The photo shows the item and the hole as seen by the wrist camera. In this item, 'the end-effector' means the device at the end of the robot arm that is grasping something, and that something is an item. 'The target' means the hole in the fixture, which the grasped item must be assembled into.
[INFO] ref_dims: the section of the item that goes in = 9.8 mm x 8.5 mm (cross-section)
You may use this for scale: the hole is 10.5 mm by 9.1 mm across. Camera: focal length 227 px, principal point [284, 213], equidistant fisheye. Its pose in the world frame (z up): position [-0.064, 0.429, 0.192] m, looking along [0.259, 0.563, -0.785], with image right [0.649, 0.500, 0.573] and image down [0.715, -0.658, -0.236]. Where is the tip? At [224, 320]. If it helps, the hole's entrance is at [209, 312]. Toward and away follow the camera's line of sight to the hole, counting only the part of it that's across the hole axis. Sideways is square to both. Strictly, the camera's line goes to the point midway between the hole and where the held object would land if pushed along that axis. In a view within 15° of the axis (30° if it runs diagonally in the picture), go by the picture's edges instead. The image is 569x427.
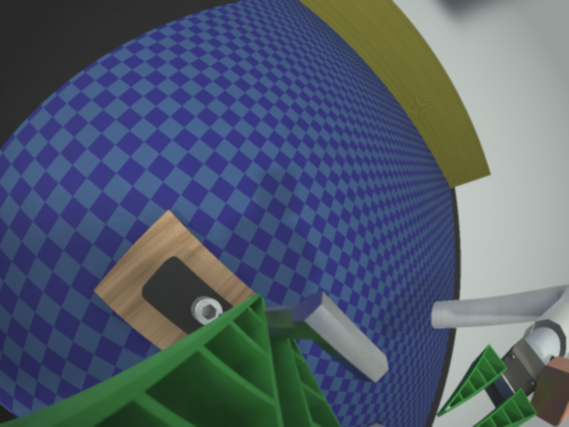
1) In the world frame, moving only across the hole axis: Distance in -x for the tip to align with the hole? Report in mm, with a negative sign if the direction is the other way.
0.0
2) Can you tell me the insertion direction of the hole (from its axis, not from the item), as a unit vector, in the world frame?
[0.00, 0.00, -1.00]
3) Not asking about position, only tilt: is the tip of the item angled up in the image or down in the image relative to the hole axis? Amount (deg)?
Down, 7°
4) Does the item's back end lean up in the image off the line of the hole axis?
Yes
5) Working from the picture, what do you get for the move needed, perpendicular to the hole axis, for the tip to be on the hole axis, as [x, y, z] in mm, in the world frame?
[0.0, 0.0, 0.0]
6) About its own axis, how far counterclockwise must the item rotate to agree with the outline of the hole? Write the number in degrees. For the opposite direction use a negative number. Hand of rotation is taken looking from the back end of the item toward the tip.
8
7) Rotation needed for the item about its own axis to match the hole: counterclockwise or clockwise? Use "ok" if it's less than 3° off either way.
Counterclockwise
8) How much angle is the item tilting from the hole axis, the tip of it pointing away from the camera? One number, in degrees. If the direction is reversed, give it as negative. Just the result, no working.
7
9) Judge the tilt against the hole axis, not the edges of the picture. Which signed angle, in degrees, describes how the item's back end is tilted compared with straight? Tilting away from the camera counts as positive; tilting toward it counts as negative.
-7°
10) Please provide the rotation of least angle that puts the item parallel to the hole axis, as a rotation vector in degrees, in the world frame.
[6, 8, 0]
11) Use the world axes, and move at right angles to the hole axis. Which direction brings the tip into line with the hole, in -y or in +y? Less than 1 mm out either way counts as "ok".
ok
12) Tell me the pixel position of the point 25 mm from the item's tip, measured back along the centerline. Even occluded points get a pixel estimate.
[243, 321]
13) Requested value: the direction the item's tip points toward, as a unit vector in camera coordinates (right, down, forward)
[-0.53, 0.40, 0.75]
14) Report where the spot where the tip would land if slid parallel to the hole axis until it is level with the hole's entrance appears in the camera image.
[209, 312]
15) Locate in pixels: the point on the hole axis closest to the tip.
[224, 320]
